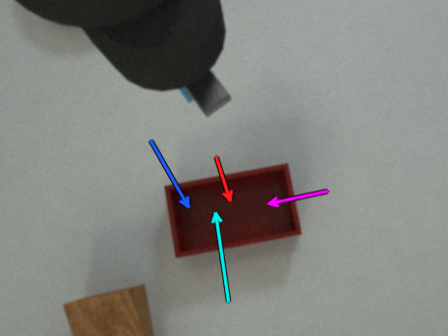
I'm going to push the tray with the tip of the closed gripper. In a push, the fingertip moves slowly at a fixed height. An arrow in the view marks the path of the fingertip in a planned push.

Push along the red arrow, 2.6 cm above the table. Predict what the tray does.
It slides along with almost no turn.
